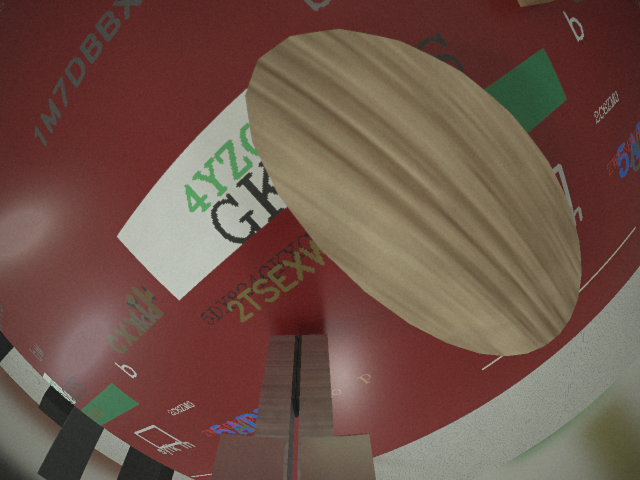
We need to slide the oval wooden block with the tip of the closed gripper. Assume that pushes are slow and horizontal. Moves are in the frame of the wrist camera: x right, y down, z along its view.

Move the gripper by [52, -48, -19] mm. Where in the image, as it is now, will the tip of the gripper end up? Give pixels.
[427, 243]

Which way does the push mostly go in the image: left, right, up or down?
right

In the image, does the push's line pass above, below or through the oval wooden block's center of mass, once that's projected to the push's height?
Through it

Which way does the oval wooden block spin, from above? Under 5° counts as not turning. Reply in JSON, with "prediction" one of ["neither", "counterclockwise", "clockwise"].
{"prediction": "neither"}
